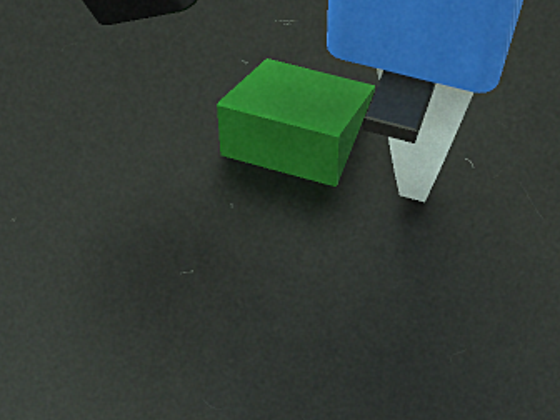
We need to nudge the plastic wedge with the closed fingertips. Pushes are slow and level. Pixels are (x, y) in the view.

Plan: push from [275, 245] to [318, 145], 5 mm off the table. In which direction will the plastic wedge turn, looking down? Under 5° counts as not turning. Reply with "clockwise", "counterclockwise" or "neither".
counterclockwise
